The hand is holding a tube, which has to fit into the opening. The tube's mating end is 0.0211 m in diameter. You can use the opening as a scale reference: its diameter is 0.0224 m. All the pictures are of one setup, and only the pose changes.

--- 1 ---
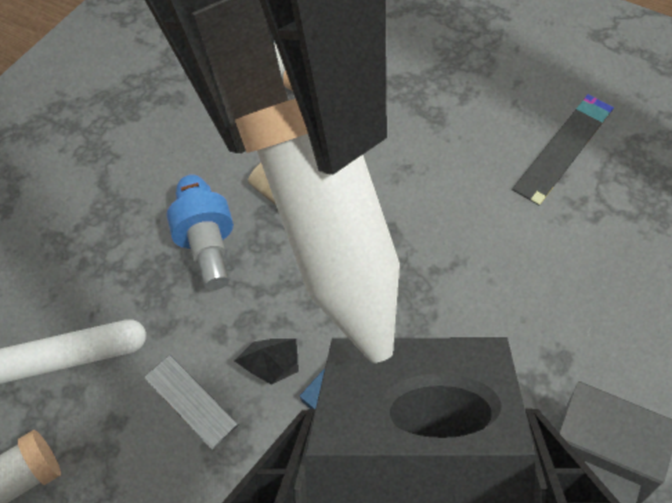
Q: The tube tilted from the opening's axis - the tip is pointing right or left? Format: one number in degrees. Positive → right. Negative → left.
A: 18

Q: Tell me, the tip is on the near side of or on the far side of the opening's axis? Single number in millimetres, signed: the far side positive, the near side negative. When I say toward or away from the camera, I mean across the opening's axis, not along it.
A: 6.2

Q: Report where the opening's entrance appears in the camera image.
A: [440, 403]

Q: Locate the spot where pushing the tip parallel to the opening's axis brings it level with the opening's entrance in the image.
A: [382, 389]

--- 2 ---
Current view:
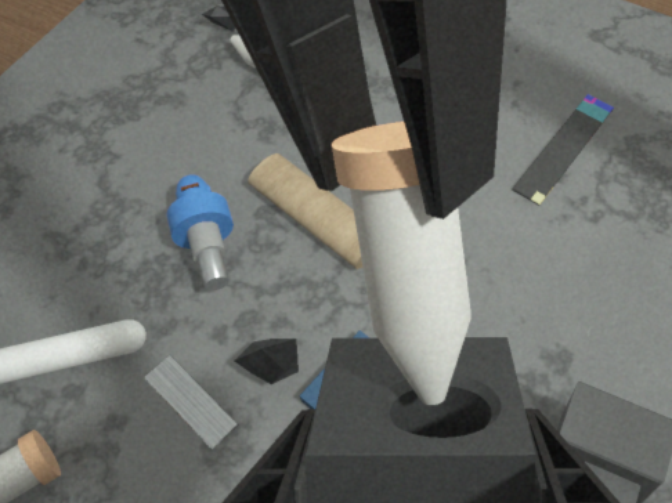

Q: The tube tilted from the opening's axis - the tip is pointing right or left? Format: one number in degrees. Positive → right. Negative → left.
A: 7

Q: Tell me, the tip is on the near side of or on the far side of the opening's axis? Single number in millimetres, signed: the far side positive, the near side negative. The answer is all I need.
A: 1.3

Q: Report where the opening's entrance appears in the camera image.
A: [440, 403]

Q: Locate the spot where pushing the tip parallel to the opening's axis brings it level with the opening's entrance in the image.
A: [433, 400]

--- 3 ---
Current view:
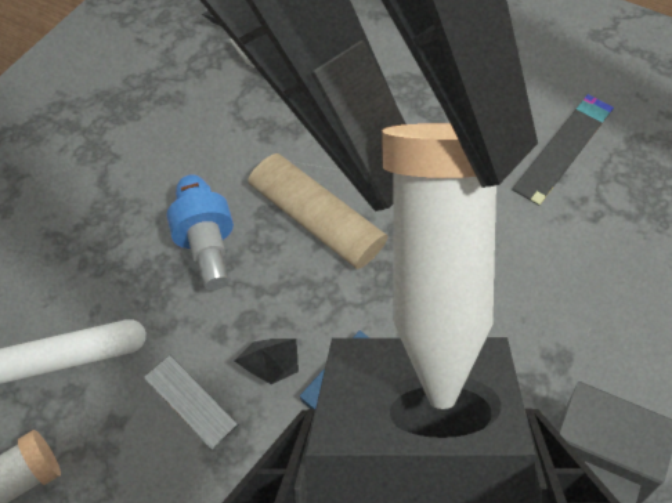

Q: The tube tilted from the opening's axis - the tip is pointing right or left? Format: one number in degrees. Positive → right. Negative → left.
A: 0

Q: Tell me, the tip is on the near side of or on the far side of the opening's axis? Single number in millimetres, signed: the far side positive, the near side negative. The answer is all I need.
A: -0.4

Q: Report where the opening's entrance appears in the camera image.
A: [440, 403]

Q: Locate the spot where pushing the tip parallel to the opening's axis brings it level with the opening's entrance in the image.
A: [442, 404]

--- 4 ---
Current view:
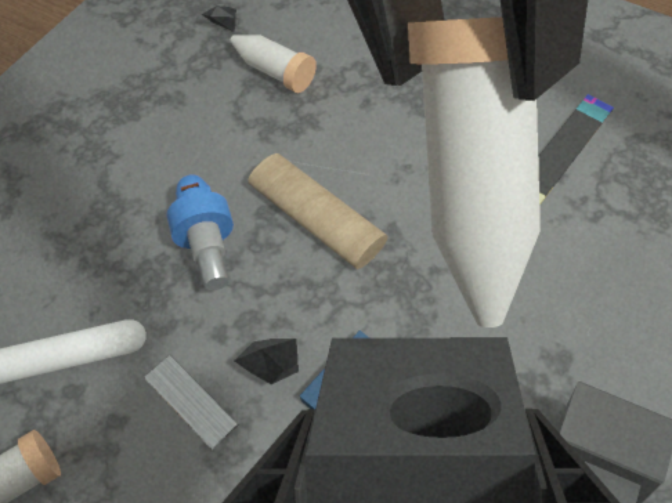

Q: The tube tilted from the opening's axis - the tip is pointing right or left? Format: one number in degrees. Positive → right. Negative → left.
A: 3

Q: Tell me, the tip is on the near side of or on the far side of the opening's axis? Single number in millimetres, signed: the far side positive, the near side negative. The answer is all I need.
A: -7.3

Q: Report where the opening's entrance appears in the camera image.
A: [440, 403]

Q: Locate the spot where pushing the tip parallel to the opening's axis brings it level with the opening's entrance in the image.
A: [487, 423]

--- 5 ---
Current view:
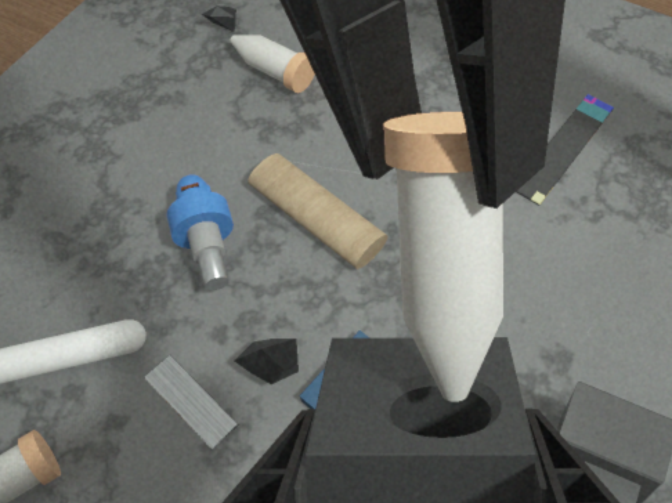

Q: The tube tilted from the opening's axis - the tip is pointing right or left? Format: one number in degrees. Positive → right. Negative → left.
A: 2

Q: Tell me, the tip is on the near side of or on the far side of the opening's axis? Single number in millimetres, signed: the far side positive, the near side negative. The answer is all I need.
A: -1.2

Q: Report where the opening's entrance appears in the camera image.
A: [440, 403]

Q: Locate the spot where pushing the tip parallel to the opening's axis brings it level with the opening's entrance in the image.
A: [454, 406]

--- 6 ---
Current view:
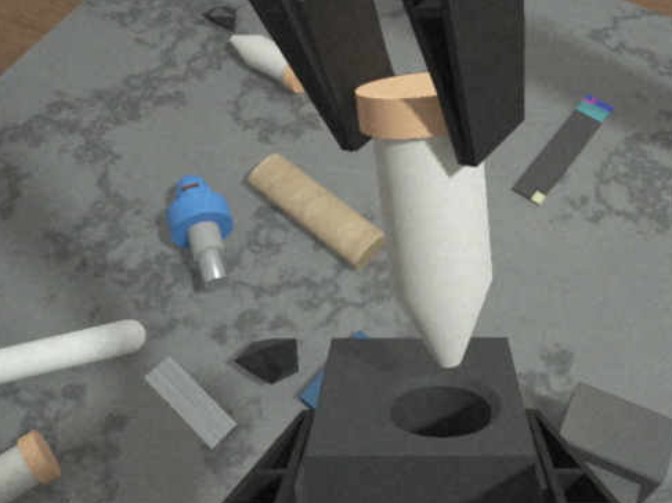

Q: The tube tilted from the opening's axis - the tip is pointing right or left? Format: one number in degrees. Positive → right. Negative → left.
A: 5

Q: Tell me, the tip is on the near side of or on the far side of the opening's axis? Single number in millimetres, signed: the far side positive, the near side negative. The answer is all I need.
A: -1.3

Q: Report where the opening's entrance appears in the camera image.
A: [440, 403]

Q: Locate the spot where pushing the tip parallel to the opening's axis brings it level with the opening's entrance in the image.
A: [448, 406]

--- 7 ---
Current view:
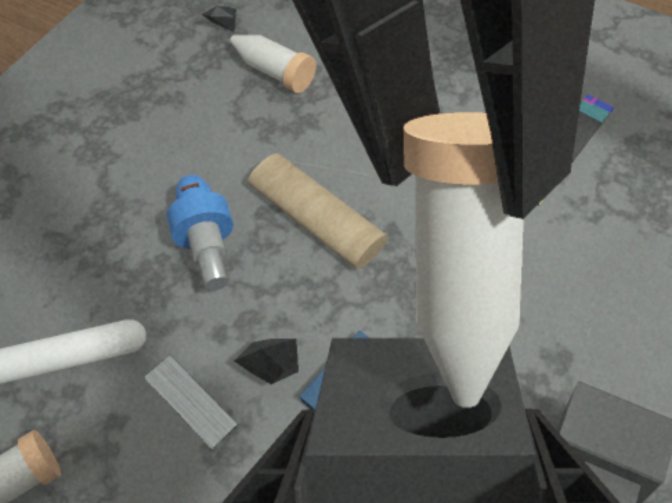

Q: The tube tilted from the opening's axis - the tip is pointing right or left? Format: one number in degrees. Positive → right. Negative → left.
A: 0

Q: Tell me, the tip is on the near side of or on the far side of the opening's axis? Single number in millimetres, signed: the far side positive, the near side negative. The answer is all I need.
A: -3.3

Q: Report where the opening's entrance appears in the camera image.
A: [440, 403]

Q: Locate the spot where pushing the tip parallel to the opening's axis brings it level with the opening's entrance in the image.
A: [466, 412]

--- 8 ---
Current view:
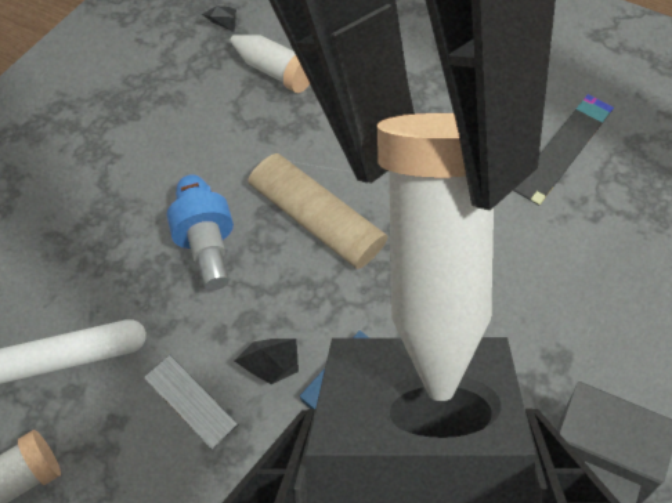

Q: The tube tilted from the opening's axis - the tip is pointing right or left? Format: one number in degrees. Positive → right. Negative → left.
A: 0

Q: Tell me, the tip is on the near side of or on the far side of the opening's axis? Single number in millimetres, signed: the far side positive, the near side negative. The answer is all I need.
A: 0.0

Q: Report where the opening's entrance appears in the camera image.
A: [440, 403]

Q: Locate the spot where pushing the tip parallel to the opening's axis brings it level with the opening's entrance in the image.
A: [440, 403]
